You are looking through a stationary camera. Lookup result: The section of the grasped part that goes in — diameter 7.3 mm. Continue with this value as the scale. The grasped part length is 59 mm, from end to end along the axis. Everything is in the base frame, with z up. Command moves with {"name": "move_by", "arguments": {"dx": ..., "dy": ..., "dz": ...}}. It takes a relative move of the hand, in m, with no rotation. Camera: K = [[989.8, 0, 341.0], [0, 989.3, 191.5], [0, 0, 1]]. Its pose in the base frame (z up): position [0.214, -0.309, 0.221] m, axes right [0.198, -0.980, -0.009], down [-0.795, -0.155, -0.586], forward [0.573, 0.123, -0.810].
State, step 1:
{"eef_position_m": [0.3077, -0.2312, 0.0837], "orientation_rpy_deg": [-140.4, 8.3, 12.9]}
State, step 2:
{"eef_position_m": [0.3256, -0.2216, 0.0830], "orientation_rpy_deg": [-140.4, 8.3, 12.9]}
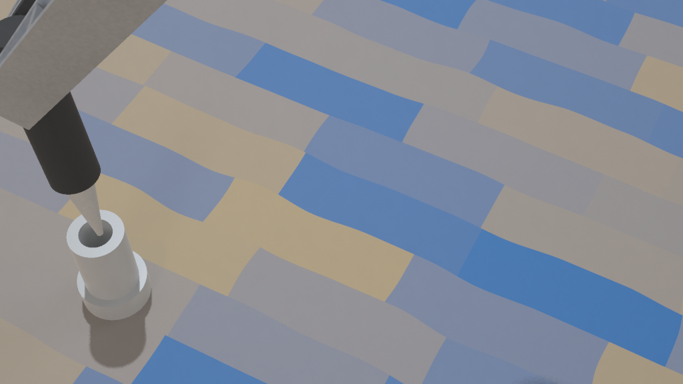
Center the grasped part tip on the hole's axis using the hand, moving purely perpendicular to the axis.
{"name": "move_by", "arguments": {"dx": 0.0056, "dy": 0.0053, "dz": 0.0000}}
